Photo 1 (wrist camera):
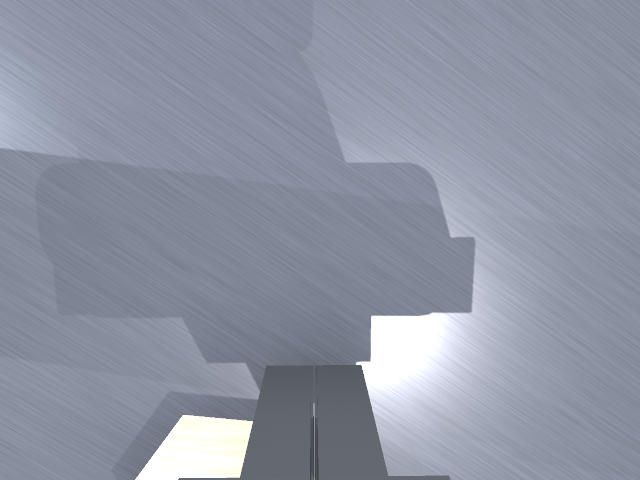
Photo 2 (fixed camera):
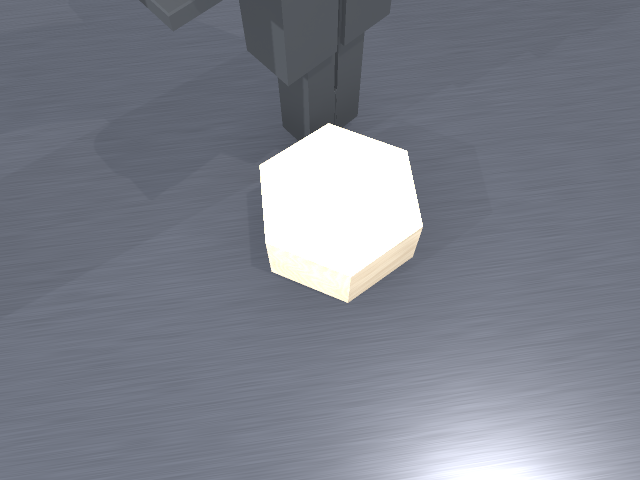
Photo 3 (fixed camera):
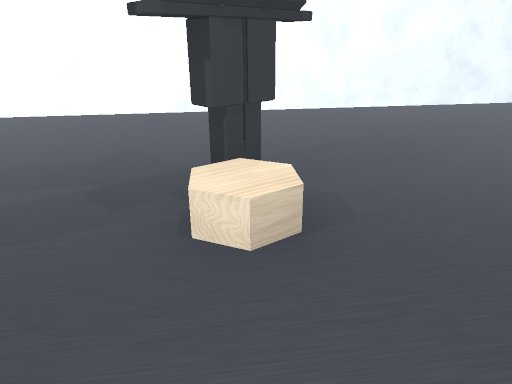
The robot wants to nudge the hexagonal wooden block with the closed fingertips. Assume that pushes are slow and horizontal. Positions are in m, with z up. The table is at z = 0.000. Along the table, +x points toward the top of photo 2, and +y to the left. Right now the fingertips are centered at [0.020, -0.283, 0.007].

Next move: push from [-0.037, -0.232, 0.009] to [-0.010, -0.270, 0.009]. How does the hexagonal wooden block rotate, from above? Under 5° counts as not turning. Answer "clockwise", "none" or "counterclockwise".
clockwise
